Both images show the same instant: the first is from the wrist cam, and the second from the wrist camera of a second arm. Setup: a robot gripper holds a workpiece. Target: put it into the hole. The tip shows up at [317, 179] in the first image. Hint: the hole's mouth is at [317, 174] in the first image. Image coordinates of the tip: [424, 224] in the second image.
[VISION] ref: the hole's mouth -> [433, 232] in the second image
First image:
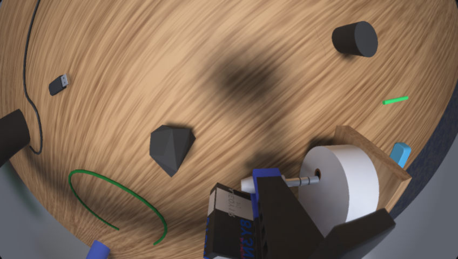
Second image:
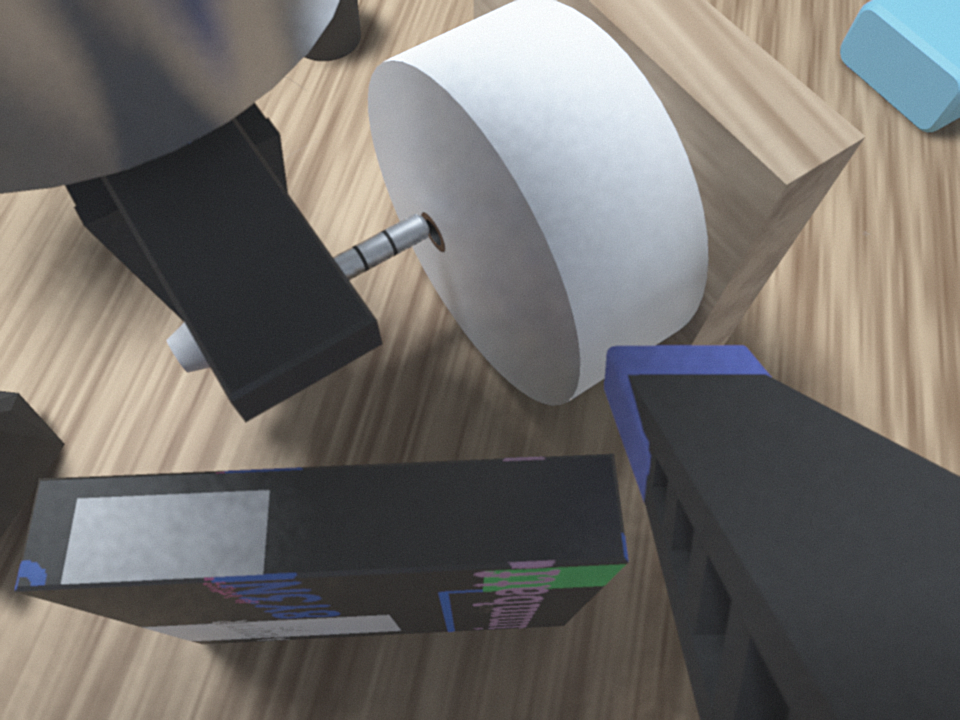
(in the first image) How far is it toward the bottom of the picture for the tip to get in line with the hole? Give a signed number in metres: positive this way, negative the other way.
-0.0039

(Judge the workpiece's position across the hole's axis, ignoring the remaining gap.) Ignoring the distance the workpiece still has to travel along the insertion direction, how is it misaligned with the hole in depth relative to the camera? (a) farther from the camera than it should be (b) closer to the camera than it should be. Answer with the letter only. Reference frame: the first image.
b

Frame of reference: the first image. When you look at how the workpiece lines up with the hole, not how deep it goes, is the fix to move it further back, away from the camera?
Yes
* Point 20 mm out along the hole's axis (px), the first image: [296, 177]
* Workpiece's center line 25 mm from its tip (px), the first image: [289, 182]
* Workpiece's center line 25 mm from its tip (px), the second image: [328, 275]
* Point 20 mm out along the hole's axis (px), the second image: [360, 271]
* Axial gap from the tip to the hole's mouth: 0.0025 m
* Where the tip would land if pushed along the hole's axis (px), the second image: [433, 219]
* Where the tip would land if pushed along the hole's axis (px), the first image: [320, 179]
